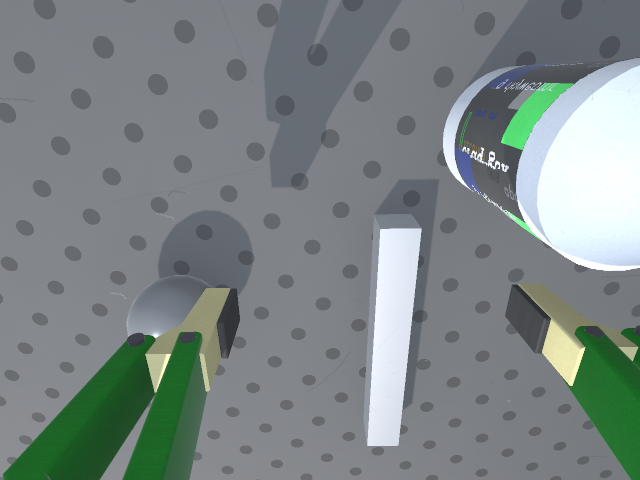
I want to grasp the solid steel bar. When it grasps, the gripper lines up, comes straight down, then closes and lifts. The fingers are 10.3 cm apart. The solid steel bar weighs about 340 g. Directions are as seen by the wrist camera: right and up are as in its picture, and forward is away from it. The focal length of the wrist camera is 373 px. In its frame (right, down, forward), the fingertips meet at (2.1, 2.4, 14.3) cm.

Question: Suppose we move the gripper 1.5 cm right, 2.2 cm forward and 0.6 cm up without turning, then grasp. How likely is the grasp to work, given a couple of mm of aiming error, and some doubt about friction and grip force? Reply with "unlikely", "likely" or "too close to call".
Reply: unlikely

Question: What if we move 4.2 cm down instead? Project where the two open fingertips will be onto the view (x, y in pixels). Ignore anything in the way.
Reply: (238, 413) and (507, 408)

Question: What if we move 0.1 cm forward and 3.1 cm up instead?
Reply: (239, 221) and (505, 218)

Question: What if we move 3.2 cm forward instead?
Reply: (253, 292) and (472, 289)

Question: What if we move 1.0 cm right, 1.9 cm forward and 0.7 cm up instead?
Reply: (270, 279) and (508, 276)

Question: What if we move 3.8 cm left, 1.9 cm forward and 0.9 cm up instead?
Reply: (160, 275) and (398, 272)

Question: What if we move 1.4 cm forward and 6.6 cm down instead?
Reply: (246, 456) and (490, 452)
